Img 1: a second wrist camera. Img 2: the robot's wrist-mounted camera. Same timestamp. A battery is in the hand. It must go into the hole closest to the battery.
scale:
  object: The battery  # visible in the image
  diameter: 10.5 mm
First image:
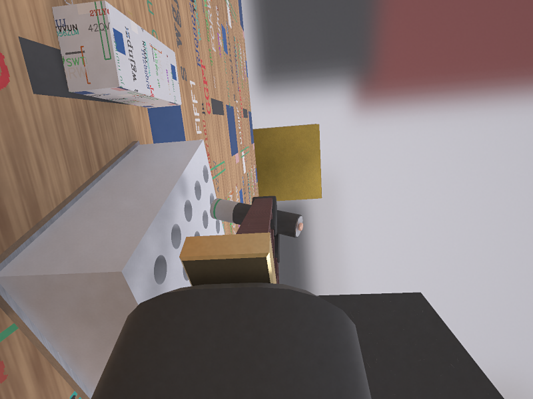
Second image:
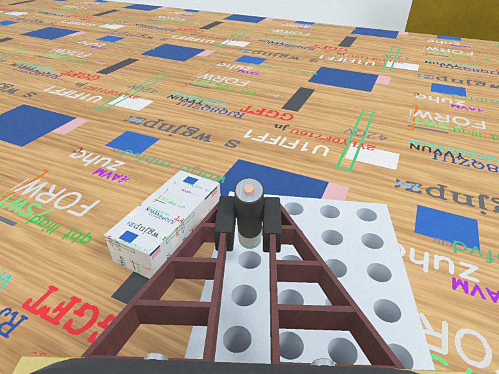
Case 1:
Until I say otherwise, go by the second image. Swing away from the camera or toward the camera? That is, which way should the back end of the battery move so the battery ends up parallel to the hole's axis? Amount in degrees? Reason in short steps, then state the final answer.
If it were straight, the battery would be seen about 44° from end-on
It's seen about 22° from end-on
Its back end leans 44 - 22 = 22° toward the camera, so its leading end points away from the camera
Final answer: 22° away
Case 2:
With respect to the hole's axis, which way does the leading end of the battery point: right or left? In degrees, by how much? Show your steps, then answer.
Leading end at [250, 238]
30 mm back along its center line: [249, 208]
If it were straight, that would be at [250, 186]
The difference has a component of 0.8 px left
At about 2.54 px/mm, that's 0.8 / 2.54 = 0.3 mm
Its back end leans asin(0.3 / 30) = 1° that way, so its leading end points right
Final answer: 1° right
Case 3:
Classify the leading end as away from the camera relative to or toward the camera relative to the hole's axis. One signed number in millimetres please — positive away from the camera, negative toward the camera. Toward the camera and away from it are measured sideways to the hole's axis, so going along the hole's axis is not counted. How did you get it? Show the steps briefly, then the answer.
The second image: leading end at [250, 238], hole at [249, 259]
The first image: leading end at [215, 208], hole at [188, 210]
Let g be the gap along the axis, d the offset away from the second image's camera, and s the offset to the right in the second image
s ≈ 0.0 mm
In the second image it looks 9.5 mm out along the axis: 0.66 g + 0.76 d = 9.5
In the first image it looks 13.1 mm out along the axis: 0.94 g + 0.26 d + 0.22 s = 13.1
Solving: g = 13.8 mm, d = 0.5 mm
Final answer: 0.5
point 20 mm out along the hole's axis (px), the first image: [227, 208]
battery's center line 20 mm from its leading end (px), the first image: [251, 216]
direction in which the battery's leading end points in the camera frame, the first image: [-0.91, -0.17, 0.38]
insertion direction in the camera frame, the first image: [-0.99, 0.06, 0.09]
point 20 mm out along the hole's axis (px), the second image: [250, 229]
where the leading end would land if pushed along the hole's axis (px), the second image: [249, 258]
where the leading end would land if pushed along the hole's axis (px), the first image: [188, 209]
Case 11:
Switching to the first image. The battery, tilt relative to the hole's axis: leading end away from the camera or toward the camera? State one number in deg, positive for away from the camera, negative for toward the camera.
18
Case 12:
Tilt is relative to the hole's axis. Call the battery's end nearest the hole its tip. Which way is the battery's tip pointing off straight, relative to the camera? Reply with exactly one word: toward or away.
away
